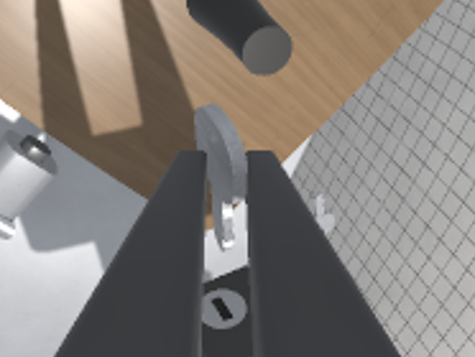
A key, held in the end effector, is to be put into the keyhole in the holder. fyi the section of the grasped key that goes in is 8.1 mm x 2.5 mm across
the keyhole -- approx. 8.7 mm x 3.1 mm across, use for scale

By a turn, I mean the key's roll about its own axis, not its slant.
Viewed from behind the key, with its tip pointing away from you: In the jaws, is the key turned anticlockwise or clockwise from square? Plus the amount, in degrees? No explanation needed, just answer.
25° anticlockwise
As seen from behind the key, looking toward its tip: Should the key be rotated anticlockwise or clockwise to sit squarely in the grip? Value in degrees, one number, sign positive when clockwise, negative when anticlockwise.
25
